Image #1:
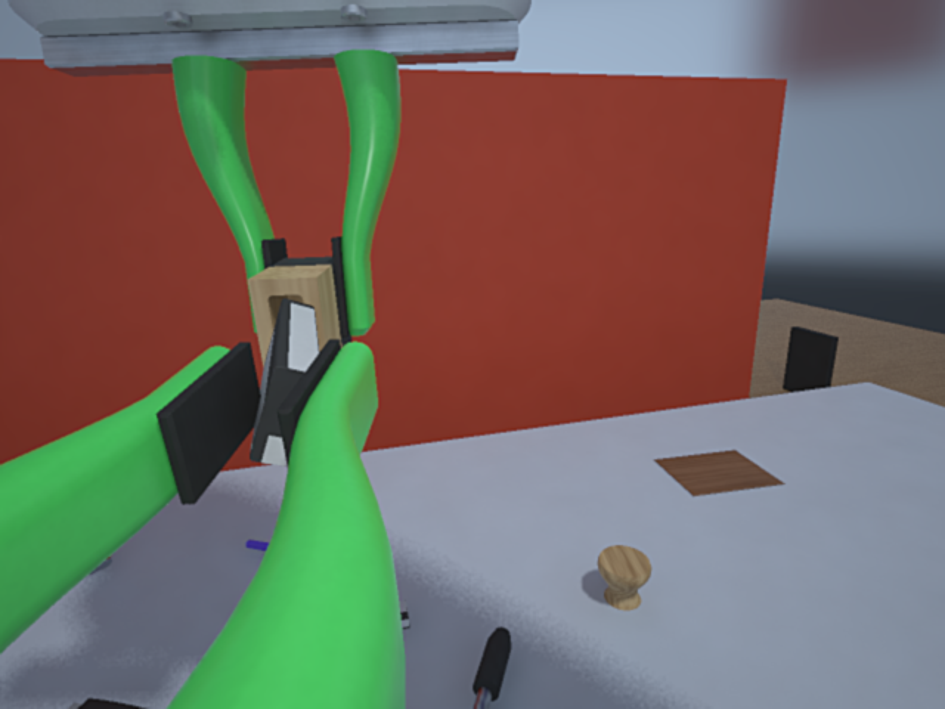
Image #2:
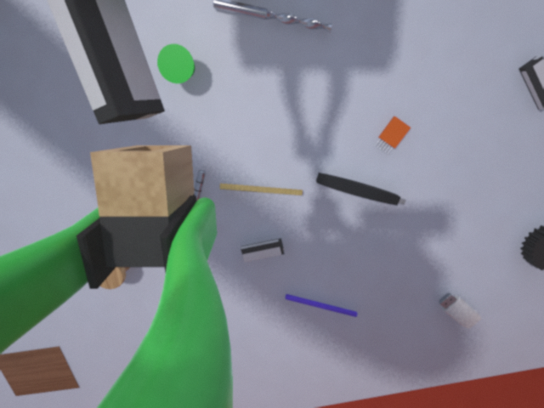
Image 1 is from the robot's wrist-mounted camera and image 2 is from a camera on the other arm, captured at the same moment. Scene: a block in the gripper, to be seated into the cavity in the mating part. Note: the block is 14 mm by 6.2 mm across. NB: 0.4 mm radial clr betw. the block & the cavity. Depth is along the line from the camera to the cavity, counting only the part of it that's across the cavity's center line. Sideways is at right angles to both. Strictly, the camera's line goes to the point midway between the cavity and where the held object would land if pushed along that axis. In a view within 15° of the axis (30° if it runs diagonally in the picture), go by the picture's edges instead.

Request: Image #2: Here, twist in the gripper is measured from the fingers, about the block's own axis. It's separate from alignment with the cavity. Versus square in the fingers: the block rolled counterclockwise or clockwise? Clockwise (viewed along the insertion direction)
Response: Clockwise
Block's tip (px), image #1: (289, 335)
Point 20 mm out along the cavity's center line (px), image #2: (138, 51)
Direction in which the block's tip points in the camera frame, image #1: [-0.29, -0.33, 0.90]
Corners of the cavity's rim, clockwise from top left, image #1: (267, 295), (302, 294), (312, 362), (278, 364)
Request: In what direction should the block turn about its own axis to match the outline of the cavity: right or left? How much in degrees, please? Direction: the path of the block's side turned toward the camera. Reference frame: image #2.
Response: Right, 23 degrees
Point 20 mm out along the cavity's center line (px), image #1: (254, 365)
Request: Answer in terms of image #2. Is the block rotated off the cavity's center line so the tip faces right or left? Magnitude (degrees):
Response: Right, 15 degrees
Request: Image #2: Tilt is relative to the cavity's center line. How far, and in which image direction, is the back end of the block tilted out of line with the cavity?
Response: 15° to the left
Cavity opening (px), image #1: (290, 330)
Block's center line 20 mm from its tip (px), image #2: (95, 18)
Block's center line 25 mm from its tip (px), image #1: (287, 383)
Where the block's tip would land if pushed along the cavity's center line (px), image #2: (137, 148)
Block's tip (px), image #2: (134, 117)
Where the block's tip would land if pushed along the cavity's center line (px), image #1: (299, 325)
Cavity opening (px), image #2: (148, 148)
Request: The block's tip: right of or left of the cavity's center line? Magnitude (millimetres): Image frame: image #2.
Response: Left, 2.2 mm
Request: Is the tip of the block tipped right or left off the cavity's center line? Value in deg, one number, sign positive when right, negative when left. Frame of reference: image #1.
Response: -16
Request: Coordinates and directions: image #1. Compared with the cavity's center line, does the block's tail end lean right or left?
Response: Right
